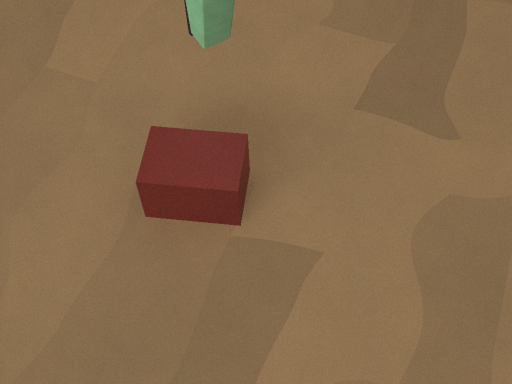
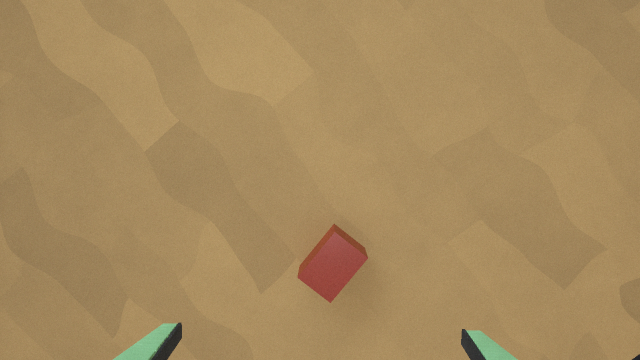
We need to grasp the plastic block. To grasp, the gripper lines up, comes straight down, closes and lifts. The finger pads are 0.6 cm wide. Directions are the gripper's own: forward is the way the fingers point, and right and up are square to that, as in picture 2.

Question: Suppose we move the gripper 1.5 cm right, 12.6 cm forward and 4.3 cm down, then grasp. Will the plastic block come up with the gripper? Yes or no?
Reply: No

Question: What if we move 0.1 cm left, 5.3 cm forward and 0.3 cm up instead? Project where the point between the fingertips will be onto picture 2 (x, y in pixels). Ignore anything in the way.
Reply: (319, 274)

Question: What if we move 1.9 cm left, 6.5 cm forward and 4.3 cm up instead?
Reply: (285, 187)

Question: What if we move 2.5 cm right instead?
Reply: (392, 334)
